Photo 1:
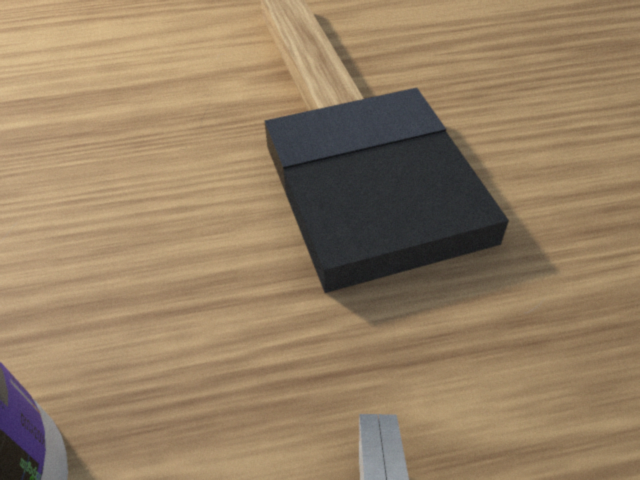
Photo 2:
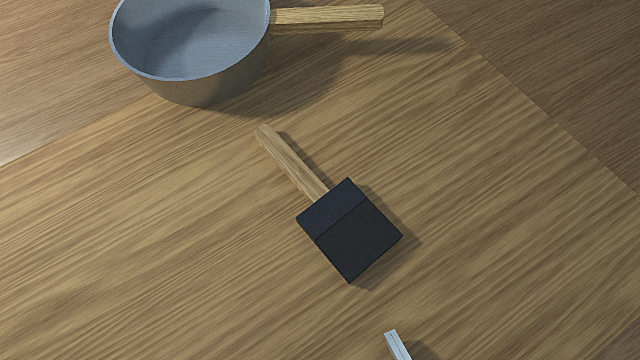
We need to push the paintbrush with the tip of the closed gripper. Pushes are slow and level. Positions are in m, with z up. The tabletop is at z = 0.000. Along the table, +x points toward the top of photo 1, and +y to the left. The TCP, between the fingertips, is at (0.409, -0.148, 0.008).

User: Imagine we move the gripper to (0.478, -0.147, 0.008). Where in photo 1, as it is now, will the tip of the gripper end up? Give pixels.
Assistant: (359, 224)

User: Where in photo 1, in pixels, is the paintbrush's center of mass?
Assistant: (348, 128)

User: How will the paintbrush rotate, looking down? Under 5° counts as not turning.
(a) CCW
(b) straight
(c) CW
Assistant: b

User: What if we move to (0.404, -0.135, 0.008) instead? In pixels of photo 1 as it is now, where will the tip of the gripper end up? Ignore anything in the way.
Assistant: (324, 457)
